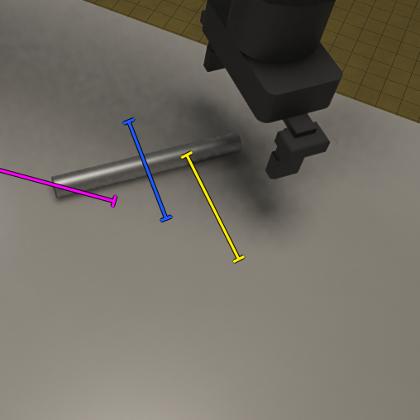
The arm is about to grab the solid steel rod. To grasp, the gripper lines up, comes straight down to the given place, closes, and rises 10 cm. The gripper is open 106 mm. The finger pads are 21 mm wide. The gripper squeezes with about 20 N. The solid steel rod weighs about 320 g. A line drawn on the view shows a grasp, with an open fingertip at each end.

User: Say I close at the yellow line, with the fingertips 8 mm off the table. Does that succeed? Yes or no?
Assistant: No
